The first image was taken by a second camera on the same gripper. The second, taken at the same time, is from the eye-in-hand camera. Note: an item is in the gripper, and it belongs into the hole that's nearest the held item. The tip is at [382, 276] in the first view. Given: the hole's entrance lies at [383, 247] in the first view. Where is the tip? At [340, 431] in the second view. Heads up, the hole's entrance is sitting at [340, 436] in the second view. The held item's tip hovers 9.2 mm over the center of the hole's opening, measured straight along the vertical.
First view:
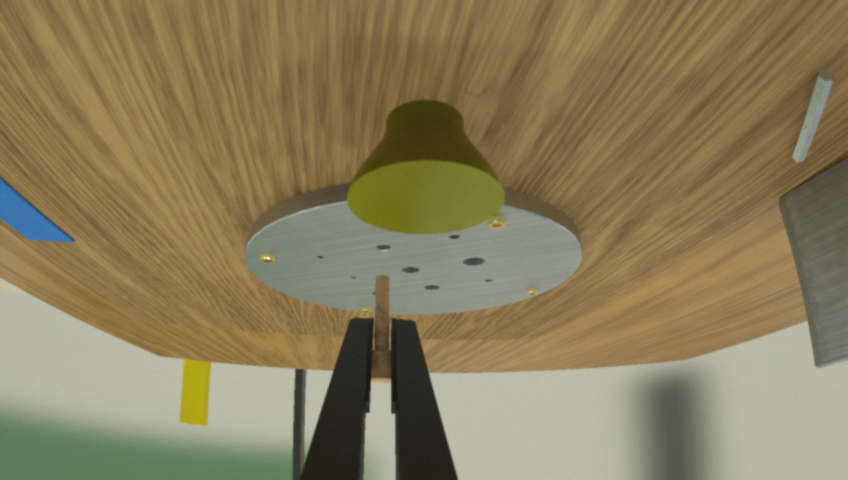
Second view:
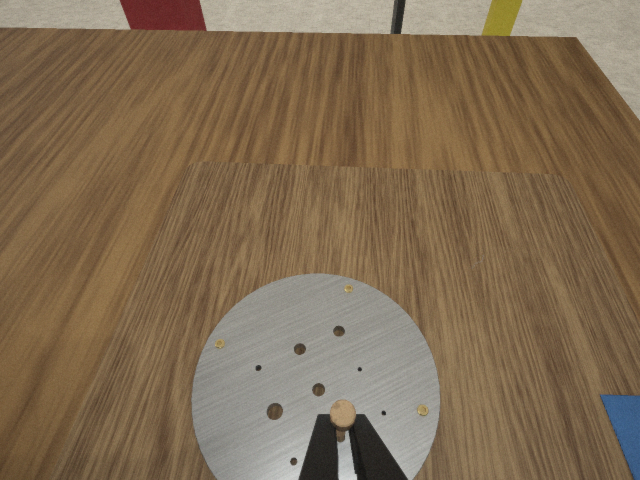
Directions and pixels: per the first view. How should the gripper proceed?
It's lined up and straight, so guide it straight in.
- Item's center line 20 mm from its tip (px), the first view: [381, 344]
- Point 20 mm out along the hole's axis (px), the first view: [382, 313]
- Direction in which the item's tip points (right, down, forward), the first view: [-0.01, -0.92, 0.39]
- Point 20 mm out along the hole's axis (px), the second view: [341, 425]
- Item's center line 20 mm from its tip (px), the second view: [342, 419]
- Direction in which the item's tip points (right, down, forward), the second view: [0.02, 0.62, 0.78]
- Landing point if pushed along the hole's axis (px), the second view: [340, 436]
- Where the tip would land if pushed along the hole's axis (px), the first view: [383, 247]
